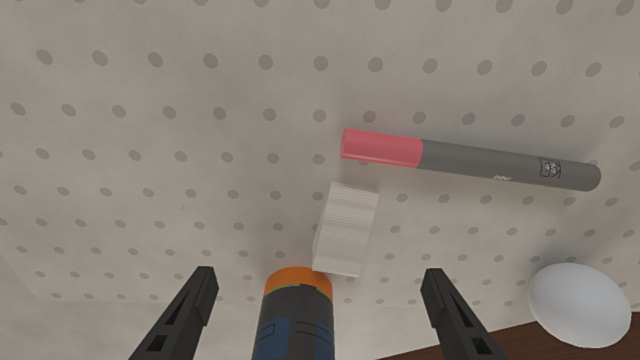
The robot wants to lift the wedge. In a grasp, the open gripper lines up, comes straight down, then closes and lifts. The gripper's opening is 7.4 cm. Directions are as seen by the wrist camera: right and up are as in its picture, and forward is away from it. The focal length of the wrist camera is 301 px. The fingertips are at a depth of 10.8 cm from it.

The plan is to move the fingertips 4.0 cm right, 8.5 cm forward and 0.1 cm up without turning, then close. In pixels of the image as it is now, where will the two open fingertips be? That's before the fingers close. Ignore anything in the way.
(324, 233) and (439, 234)

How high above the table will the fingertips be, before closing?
0.9 cm

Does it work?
No

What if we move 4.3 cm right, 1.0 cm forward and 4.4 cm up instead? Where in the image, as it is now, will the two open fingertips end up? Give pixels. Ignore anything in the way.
(333, 157) and (522, 158)
